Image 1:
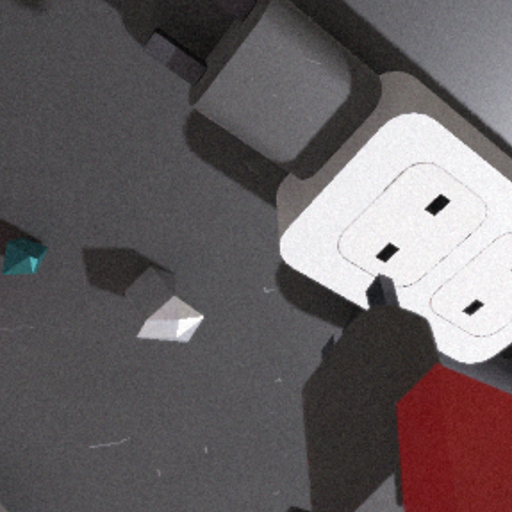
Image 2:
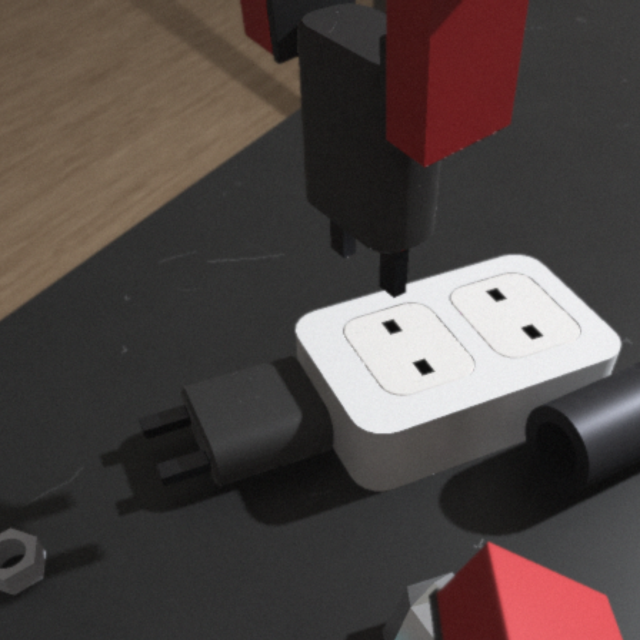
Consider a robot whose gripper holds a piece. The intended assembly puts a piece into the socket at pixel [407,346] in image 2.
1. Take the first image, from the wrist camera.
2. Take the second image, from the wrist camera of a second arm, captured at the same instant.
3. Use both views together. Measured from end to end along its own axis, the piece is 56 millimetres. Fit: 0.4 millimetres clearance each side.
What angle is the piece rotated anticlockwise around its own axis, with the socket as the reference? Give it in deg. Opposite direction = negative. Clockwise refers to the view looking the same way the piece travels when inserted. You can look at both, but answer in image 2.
11
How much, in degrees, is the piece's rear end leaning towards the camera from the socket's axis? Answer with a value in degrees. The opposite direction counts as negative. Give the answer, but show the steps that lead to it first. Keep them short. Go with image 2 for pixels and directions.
Tip at (367, 271)
50 mm back along its center line: (370, 65)
If it were straight, that would be at (372, 66)
The difference has a component of 0.7 px further from the camera
At about 2.02 px/mm, that's 0.7 / 2.02 = 0.3 mm
Its rear end leans asin(0.3 / 50) = 0° that way
So: 0
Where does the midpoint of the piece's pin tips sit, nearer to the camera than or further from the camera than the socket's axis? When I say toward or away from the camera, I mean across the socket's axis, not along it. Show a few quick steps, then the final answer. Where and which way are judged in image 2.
Image 2: tip at (367, 271), socket at (407, 346)
Image 1: tip at (355, 314), socket at (411, 229)
Let g be the gap along the axis, d the offset away from image 2's camera, and s the offset to the right in image 2
s ≈ -13.0 mm
In image 2 it looks 18.8 mm out along the axis: 0.77 g + 0.64 d + 0.02 s = 18.8
In image 1 it looks -19.6 mm across the axis (right is positive): 1.0 d + 0.04 s = -19.6
Solving: g = 40.6 mm, d = -19.1 mm
So: Nearer
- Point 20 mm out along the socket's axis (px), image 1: (425, 271)
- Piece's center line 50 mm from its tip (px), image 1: (388, 490)
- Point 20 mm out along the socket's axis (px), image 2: (411, 294)
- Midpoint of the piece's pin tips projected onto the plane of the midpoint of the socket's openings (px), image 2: (364, 384)
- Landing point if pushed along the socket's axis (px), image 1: (338, 219)
